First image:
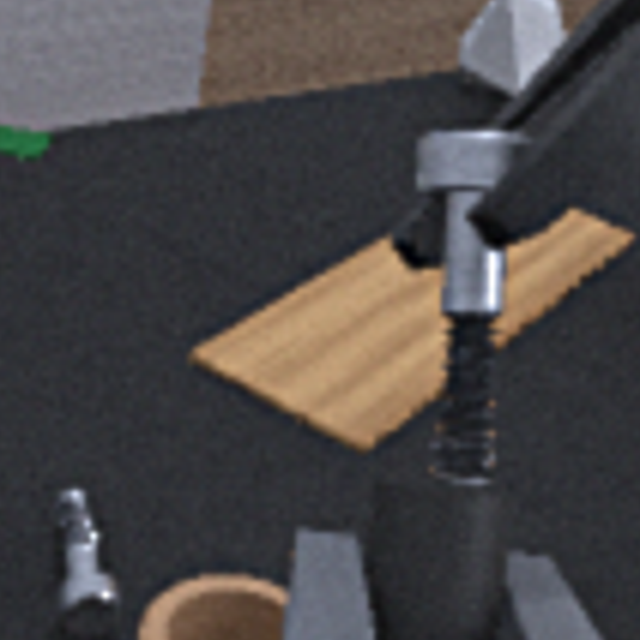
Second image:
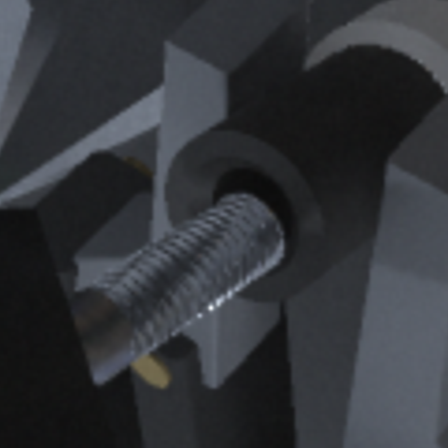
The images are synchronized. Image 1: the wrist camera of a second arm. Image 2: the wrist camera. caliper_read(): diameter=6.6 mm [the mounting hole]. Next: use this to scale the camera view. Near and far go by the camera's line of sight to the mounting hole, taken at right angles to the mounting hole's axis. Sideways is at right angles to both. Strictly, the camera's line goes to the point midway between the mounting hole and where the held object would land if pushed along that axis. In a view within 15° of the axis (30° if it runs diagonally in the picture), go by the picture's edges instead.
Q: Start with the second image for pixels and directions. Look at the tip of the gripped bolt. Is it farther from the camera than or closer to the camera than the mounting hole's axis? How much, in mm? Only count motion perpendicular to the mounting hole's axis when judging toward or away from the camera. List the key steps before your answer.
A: The second image: tip at (252, 229), mounting hole at (241, 217)
The first image: tip at (461, 480), mounting hole at (444, 490)
Let g be the gap along the axis, d the offset away from the second image's camera, and s the offset downward in the second image
s ≈ 1.1 mm
In the second image it looks -0.1 mm out along the axis: 0.66 g + 0.75 d - 0.01 s = -0.1
In the first image it looks 1.1 mm out along the axis: 1.0 g + 0.01 d = 1.1
Solving: g = 1.1 mm, d = -1.1 mm
Final answer: Closer, 1.1 mm
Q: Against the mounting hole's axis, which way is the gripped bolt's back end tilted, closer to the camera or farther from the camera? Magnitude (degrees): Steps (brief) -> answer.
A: If it were straight, the gripped bolt would be seen about 41° from end-on
It's seen about 47° from end-on
Its back end leans 47 - 41 = 6° farther from the camera, so its tip points closer to the camera
Final answer: Farther, 6 degrees
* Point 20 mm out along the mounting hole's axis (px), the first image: (469, 277)
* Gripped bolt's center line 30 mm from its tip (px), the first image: (479, 159)
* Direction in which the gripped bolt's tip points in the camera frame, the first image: [-0.07, 0.99, -0.10]
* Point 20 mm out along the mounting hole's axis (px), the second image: (67, 335)
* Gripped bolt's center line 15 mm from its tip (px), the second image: (108, 323)
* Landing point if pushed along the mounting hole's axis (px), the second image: (261, 223)
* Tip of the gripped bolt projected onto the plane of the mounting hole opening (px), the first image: (460, 492)
